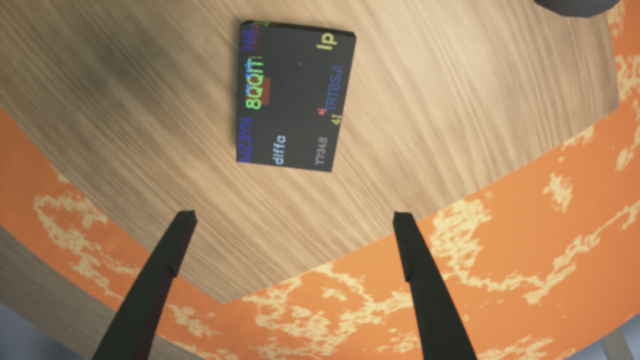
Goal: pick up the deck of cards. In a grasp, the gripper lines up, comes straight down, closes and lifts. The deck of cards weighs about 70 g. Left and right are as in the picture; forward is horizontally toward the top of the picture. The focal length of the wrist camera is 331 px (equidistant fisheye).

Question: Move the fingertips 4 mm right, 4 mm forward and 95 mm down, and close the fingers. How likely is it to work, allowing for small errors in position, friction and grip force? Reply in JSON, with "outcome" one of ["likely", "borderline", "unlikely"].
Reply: {"outcome": "unlikely"}

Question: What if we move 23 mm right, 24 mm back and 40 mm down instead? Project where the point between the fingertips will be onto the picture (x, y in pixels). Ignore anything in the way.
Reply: [348, 197]

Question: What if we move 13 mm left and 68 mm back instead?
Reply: [273, 317]
